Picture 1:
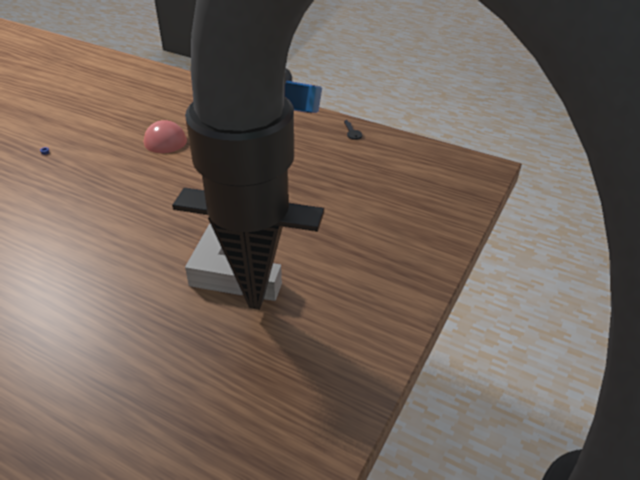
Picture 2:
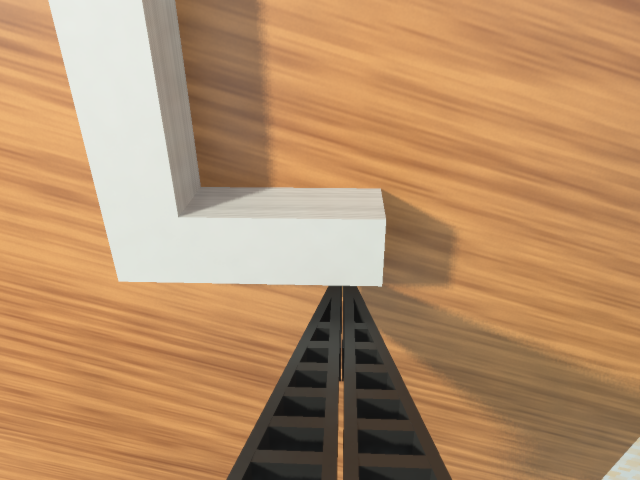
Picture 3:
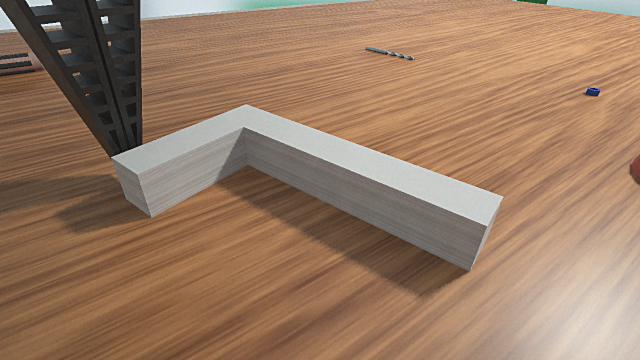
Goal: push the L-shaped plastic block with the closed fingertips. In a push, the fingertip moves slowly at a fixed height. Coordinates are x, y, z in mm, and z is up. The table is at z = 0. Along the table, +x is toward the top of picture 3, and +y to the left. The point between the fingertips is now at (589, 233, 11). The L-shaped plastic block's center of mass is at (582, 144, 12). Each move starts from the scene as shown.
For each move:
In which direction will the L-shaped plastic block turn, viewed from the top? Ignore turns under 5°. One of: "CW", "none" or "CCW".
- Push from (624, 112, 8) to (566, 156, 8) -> none
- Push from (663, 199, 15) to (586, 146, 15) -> none
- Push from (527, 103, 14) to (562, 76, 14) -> CCW
